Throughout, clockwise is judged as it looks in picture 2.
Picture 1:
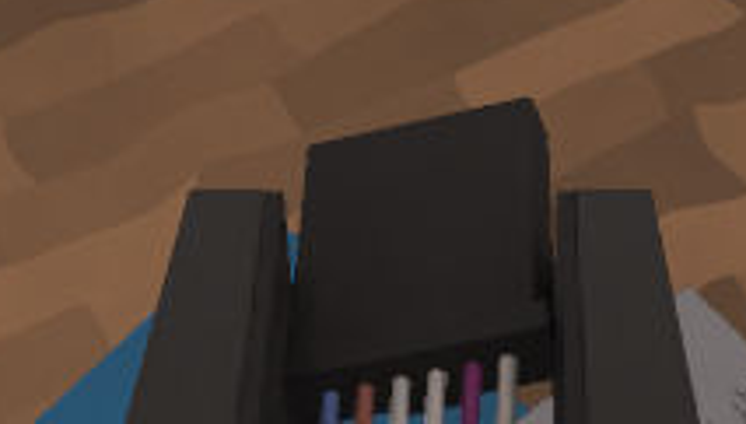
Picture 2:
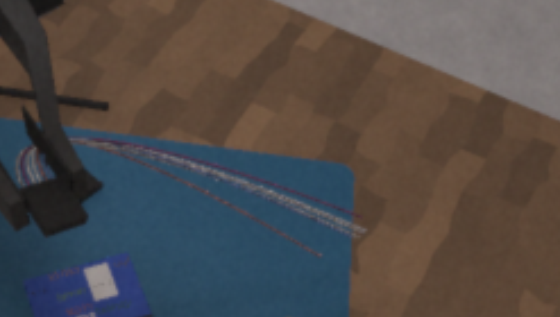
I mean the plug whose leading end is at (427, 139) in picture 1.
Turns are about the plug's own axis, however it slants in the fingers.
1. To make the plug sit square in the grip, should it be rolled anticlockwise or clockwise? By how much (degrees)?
18° anticlockwise
